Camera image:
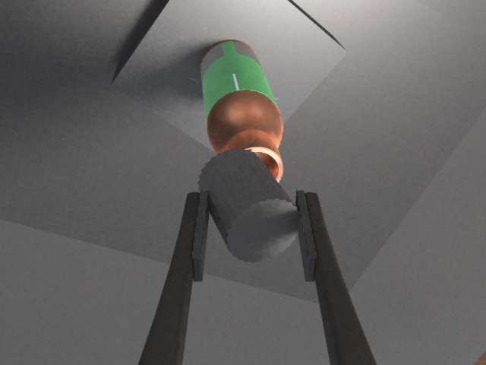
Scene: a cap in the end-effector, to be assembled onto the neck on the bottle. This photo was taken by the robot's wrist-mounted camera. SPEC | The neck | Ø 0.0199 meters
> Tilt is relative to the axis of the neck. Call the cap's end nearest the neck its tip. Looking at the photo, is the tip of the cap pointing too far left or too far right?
It's pointing too far left.
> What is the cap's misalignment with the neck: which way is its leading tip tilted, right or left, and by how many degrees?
Left, 14 degrees
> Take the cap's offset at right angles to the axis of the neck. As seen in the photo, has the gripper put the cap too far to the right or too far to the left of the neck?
It has put it too far to the left.
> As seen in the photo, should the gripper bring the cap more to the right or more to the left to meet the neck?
It should bring it more to the right.
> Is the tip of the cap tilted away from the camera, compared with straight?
No
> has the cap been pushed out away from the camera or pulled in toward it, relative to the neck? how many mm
pulled in toward the camera, 2.2 mm
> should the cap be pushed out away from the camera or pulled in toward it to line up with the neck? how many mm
pushed out away from the camera, 2.2 mm
